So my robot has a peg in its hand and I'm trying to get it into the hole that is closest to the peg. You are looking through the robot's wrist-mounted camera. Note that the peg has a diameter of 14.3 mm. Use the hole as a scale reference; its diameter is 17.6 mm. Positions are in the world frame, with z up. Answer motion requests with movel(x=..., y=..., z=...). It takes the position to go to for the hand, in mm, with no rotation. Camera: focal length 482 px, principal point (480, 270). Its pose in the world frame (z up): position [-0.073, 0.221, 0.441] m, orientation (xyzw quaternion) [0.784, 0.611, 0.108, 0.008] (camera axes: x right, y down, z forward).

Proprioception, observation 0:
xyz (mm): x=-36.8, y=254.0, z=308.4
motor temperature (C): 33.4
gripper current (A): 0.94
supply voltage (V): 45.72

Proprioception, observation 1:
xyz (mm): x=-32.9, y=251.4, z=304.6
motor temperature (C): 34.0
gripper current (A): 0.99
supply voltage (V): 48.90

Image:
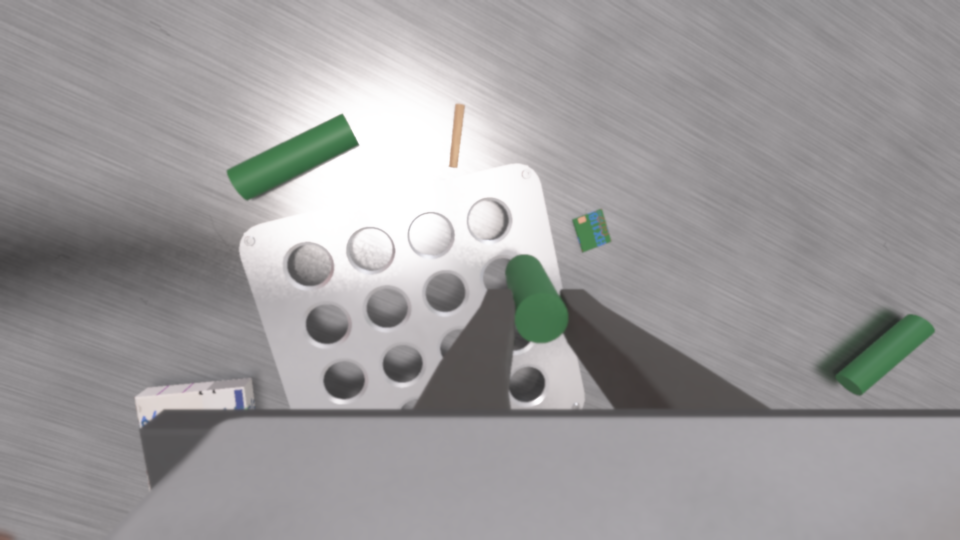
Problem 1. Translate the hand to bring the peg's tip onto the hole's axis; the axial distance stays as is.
movel(x=-25.9, y=248.6, z=304.6)
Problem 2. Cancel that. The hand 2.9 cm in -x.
movel(x=-61.9, y=251.4, z=304.6)
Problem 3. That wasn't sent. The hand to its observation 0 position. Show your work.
Now at x=-32.9, y=251.4, z=304.6
Move by x=-3.9, y=2.6, z=3.8
x: -32.9 - 3.9 = -36.8
y: 251.4 + 2.6 = 254.0
z: 304.6 + 3.8 = 308.4
=> movel(x=-36.8, y=254.0, z=308.4)
